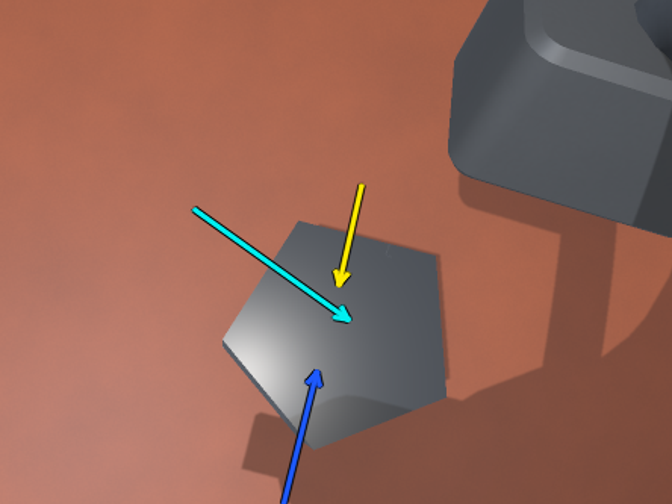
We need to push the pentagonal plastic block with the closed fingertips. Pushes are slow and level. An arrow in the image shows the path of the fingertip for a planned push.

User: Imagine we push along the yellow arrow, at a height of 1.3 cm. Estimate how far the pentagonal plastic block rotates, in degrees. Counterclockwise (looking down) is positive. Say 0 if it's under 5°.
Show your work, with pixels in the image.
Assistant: The push goes from [361, 185] to [339, 284].
In the image, it goes mostly down.
The center of mass is at [332, 336].
The push's line passes through the center of mass.
Pushing down, through the center of mass, slides it with almost no turn.
Answer: 0
